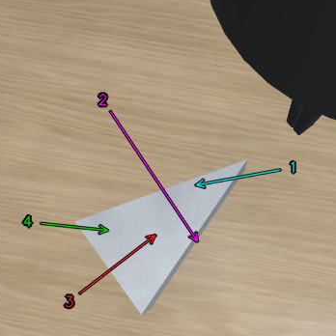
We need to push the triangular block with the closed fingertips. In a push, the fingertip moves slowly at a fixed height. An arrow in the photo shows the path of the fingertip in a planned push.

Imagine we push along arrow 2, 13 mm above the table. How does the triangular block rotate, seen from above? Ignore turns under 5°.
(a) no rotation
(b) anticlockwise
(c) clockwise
c

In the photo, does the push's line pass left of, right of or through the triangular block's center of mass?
Right of it

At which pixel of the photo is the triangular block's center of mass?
(159, 231)

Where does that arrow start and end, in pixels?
From (110, 111) to (197, 241)
